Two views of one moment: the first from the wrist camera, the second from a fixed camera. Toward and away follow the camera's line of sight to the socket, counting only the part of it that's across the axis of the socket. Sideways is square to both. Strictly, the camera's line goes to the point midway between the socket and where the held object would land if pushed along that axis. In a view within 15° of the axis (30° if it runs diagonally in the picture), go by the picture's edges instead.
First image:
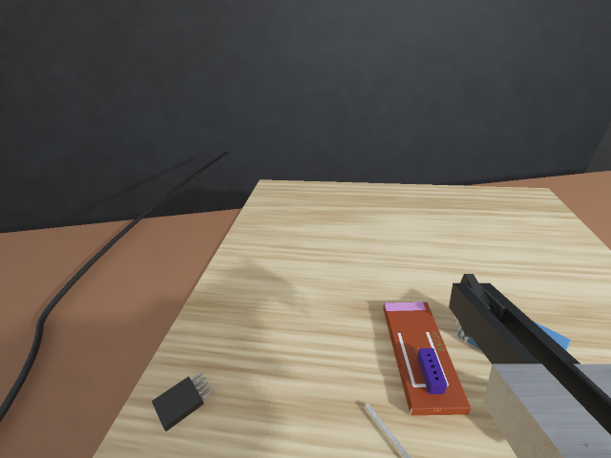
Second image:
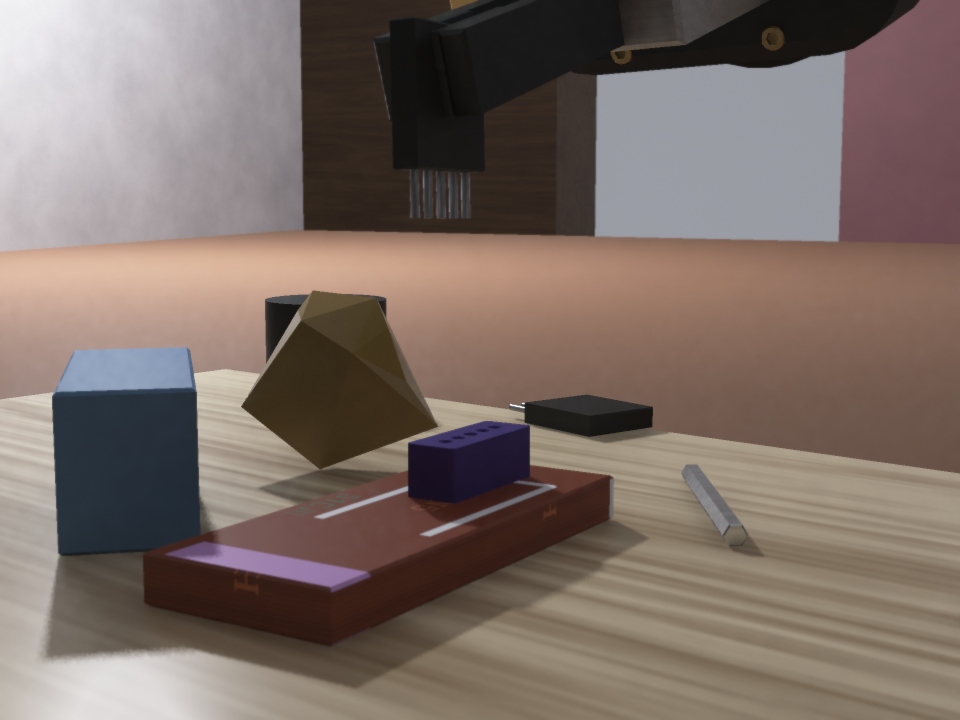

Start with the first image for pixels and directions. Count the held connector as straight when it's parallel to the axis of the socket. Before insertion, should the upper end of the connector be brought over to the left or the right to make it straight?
left
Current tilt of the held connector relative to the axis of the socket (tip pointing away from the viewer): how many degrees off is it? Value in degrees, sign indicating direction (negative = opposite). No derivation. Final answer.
0
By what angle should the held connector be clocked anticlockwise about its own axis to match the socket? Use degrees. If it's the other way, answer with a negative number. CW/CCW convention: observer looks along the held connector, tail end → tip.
0
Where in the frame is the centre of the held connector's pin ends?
[458, 329]
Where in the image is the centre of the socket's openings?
[432, 366]
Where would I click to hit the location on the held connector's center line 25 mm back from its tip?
[474, 295]
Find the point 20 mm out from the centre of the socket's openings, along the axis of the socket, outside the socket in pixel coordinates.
[439, 343]
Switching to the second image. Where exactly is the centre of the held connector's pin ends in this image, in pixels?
[441, 218]
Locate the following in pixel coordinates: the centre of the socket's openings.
[471, 434]
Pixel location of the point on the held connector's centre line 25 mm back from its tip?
[437, 52]
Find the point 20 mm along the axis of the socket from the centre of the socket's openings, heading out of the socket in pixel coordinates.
[470, 303]
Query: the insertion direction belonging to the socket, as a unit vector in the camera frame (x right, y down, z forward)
[0.00, 0.99, 0.13]
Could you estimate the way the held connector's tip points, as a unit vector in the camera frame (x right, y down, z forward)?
[0.02, 1.00, 0.08]
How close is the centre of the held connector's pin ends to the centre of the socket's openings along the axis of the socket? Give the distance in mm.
32.7 mm
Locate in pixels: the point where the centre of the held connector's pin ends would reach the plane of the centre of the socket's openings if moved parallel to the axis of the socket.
[442, 428]
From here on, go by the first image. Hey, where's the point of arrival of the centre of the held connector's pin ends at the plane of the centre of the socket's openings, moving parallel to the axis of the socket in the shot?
[444, 367]
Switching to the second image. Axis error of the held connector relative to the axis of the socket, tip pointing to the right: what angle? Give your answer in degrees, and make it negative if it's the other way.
1
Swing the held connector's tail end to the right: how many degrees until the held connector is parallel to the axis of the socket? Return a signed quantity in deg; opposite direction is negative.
1
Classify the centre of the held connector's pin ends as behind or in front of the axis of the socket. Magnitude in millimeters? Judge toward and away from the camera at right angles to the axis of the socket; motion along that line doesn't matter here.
behind, 4.3 mm
